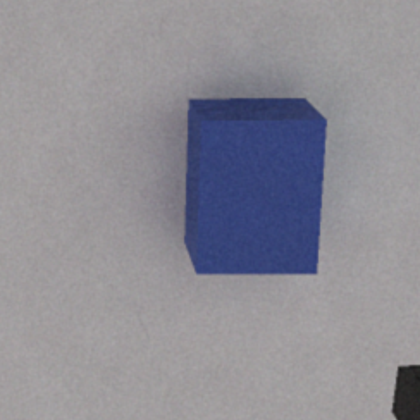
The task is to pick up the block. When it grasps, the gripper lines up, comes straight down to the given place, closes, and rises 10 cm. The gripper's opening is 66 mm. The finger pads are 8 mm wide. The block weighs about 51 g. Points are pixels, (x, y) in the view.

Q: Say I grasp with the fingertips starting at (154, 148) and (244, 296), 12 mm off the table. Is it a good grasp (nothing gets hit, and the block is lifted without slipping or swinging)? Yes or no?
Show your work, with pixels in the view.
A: Way in: clear.
The fingers overlap it by 13 mm from their tips.
They meet a corner or a slope.
That's too steep for friction to hold.
Answer: No
